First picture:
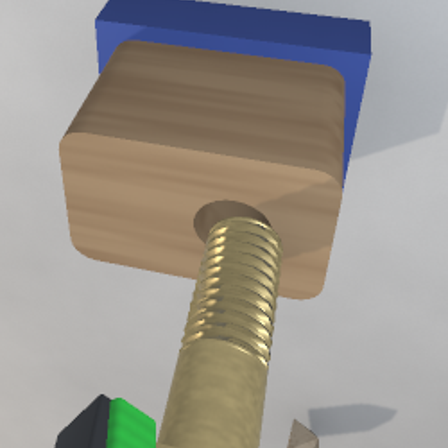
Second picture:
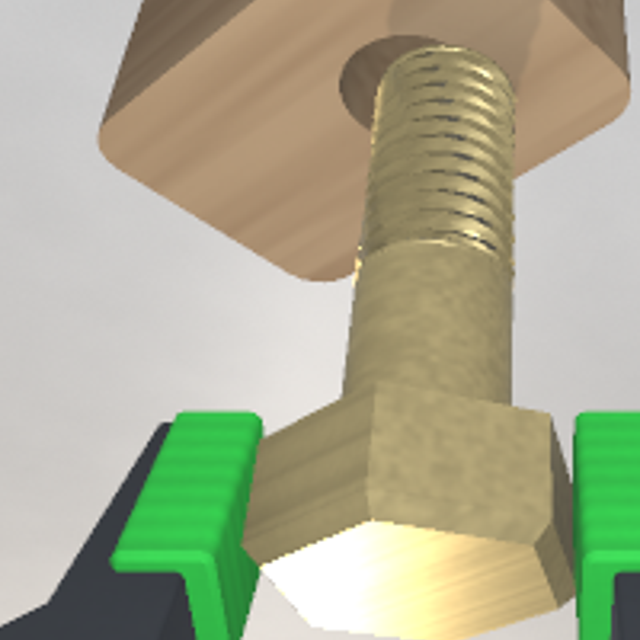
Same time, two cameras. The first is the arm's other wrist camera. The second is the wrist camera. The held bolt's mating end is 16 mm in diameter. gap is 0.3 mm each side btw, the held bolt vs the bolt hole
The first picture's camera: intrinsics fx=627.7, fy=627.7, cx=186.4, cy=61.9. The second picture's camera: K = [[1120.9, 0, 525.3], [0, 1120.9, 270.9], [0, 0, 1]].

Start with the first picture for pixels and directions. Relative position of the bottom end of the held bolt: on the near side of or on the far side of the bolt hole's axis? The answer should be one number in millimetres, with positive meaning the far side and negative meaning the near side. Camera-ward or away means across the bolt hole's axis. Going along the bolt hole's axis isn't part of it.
2.5

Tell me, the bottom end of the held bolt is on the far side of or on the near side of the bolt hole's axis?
Far side

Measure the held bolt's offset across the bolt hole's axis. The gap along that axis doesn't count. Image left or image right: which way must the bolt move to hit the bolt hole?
Image left

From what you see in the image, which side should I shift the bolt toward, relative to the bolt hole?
The left

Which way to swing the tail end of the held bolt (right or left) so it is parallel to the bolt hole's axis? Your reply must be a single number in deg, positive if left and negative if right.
0
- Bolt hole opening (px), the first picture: (232, 229)
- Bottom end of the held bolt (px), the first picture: (245, 241)
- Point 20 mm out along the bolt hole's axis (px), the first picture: (214, 313)
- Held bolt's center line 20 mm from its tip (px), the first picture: (229, 326)
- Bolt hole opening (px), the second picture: (412, 91)
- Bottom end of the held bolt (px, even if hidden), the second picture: (446, 94)
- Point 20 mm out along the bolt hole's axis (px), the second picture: (400, 224)
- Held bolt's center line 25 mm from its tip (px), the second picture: (435, 265)
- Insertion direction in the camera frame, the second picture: [0.00, -0.78, 0.62]
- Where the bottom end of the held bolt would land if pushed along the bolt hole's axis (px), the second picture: (446, 93)
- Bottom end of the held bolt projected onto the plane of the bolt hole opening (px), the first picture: (245, 240)

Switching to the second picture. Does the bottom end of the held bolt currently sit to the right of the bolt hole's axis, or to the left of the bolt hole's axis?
Right

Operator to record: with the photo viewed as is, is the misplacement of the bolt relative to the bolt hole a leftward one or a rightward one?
Rightward
